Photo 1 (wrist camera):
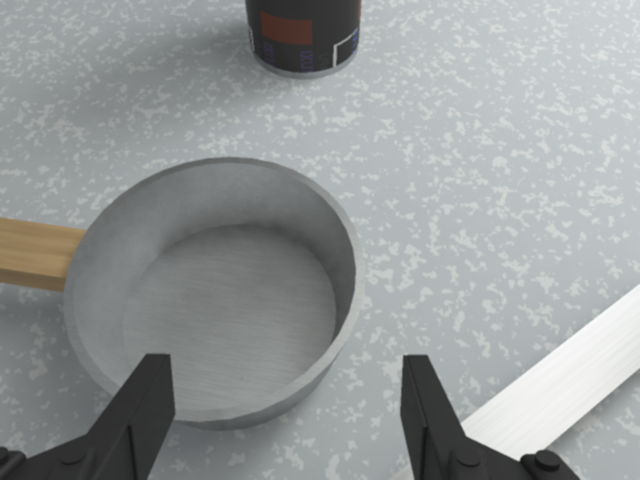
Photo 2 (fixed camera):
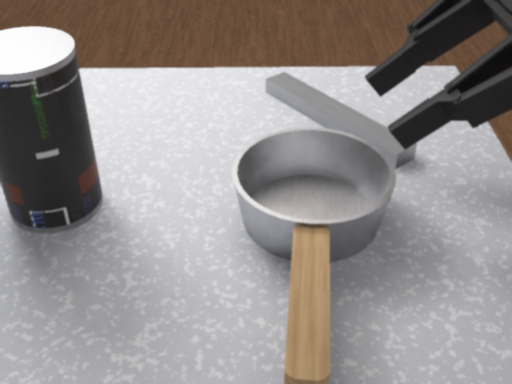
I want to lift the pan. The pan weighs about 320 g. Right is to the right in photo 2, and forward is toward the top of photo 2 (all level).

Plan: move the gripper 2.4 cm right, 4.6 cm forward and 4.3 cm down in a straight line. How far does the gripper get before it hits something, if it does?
All the way
